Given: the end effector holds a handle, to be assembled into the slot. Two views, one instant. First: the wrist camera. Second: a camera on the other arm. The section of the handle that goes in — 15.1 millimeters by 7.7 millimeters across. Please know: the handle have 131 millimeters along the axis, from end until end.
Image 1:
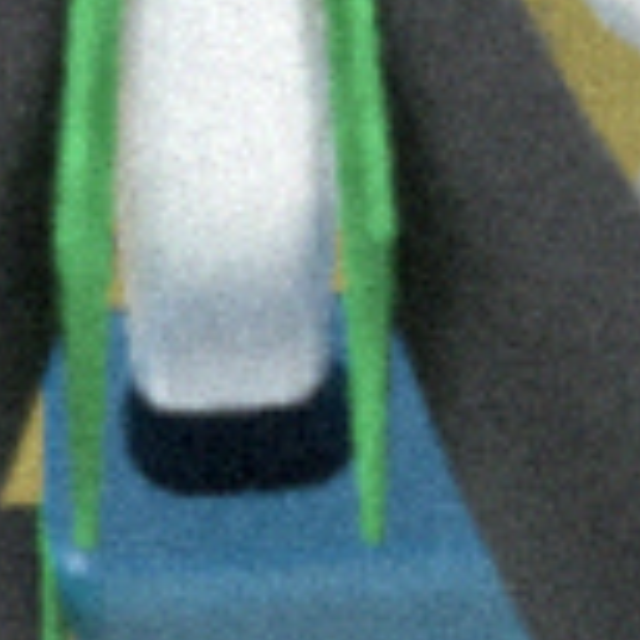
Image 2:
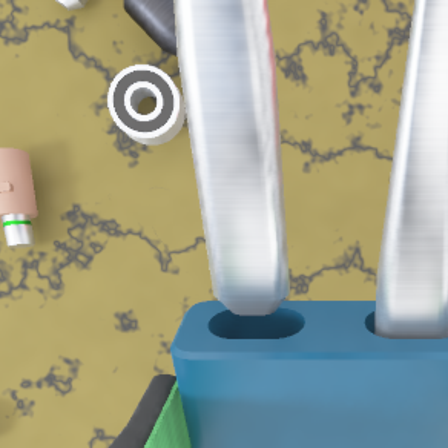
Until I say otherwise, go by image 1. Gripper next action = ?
Shift the handle 2.8 mm towards the camera. Then push it straight in.
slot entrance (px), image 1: (243, 417)
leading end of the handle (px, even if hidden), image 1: (230, 376)
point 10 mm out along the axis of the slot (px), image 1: (243, 371)
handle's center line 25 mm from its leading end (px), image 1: (228, 247)
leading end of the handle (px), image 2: (253, 309)
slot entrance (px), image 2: (256, 322)
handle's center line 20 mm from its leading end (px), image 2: (243, 212)
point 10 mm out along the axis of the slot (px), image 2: (251, 277)
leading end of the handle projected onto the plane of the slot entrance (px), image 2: (254, 315)
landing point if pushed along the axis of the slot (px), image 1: (230, 383)
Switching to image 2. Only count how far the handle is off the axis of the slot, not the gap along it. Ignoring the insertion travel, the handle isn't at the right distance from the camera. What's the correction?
Bring it closer to the camera.
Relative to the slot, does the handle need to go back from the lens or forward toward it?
Forward toward the lens, 2.9 mm.
